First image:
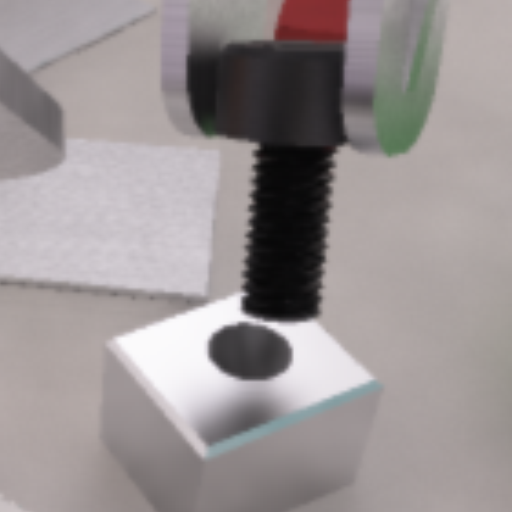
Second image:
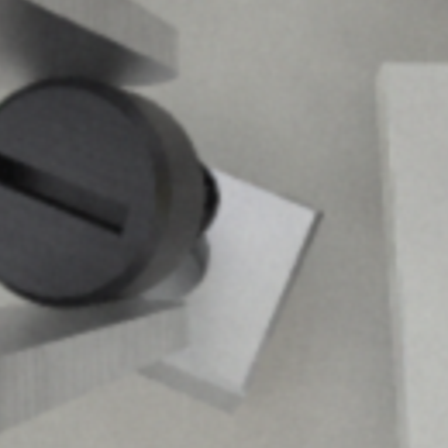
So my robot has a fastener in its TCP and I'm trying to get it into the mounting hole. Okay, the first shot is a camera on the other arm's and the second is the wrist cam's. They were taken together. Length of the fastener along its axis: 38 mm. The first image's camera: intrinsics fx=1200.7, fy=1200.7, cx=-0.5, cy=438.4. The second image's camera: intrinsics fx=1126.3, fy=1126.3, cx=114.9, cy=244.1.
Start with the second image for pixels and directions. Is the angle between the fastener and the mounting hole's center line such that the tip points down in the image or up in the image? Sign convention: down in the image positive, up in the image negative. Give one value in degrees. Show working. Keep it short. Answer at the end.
Tip at [177, 198]
30 mm back along its center line: [86, 194]
If it were straight, that would be at [188, 114]
The difference has a component of 69.7 px down in the image
At about 9.24 px/mm, that's 69.7 / 9.24 = 7.5 mm
Its top leans asin(7.5 / 30) = 14° that way, so its tip points up in the image
Answer: -14
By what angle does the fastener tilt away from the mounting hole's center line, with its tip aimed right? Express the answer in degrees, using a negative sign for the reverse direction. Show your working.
Tip at [177, 198]
30 mm back along its center line: [86, 194]
If it were straight, that would be at [188, 114]
The difference has a component of 102.5 px left
At about 9.73 px/mm, that's 102.5 / 9.73 = 10.5 mm
Its top leans asin(10.5 / 30) = 20° that way, so its tip points right
Answer: 20
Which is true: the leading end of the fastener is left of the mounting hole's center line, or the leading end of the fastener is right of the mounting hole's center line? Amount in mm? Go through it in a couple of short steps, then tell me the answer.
Tip at [177, 198], mounting hole at [161, 253]
Gap along the axis ≈ 11.5 mm
Pushed straight in, it lands at [174, 222]
Its miss has a component of 13.6 px right
Scale that way ≈ 7.28 px/mm
Offset = 13.6 / 7.28 = 1.9 mm
Answer: Right, 1.9 mm
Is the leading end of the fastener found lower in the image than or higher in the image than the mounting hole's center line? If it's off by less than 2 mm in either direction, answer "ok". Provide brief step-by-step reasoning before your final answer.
Tip at [177, 198], mounting hole at [161, 253]
Gap along the axis ≈ 11.5 mm
Pushed straight in, it lands at [174, 222]
Its miss has a component of 31.0 px up in the image
Scale that way ≈ 7.04 px/mm
Offset = 31.0 / 7.04 = 4.4 mm
Answer: Higher
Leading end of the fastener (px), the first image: [279, 312]
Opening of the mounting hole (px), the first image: [249, 351]
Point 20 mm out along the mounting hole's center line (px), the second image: [165, 213]
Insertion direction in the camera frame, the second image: [0.01, 0.25, 0.97]
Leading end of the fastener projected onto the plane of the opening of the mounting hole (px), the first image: [268, 369]
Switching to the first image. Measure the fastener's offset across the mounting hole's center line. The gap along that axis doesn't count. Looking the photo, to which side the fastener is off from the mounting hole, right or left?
Right
